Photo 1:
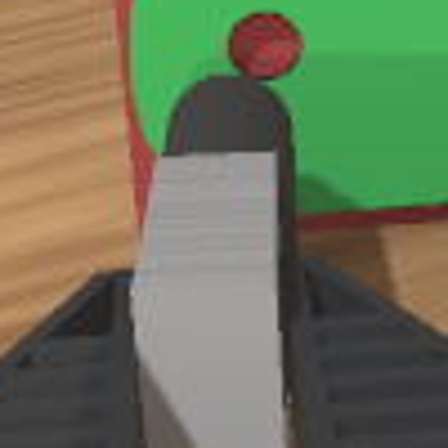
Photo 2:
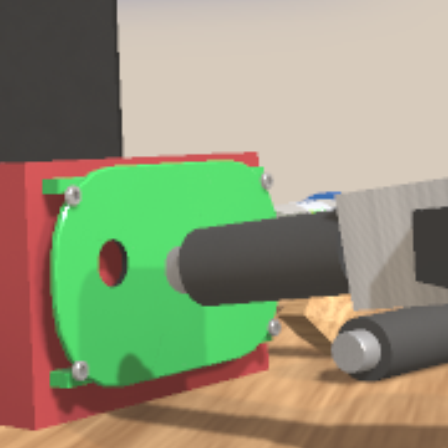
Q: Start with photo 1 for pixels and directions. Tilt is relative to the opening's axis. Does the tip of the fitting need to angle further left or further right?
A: Further left
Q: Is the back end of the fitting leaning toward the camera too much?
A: Yes
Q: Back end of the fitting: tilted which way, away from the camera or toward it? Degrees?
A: Toward the camera, 7.3°
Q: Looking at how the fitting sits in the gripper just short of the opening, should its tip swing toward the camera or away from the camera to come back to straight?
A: Its tip should swing 7.3° toward the camera.
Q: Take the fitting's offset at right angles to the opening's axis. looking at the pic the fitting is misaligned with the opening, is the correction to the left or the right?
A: to the right
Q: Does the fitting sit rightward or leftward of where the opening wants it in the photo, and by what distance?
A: Leftward, 5.5 mm
